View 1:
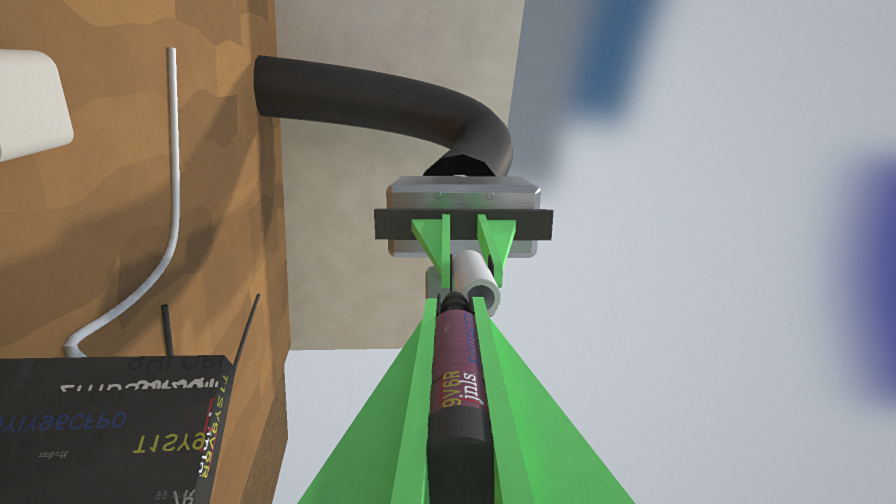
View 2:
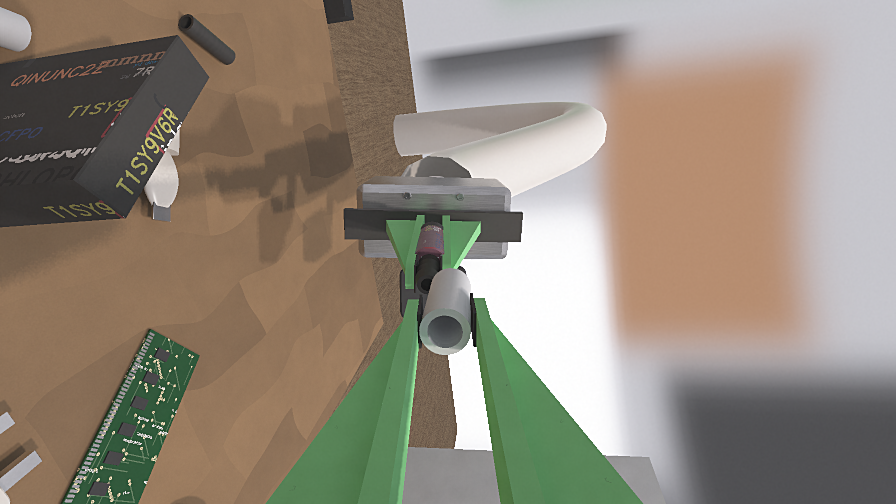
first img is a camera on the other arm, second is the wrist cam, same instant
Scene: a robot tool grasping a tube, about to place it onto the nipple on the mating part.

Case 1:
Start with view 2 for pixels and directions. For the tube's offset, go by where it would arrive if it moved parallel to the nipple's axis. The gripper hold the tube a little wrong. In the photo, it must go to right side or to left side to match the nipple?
Left side

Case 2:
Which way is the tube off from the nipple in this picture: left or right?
right

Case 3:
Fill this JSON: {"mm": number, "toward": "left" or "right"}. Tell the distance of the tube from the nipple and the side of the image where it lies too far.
{"mm": 9.2, "toward": "right"}

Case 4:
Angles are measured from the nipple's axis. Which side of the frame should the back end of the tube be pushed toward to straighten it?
Right

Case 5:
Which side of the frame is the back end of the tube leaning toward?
Left

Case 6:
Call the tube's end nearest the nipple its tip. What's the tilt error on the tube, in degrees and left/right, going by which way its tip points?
4° right
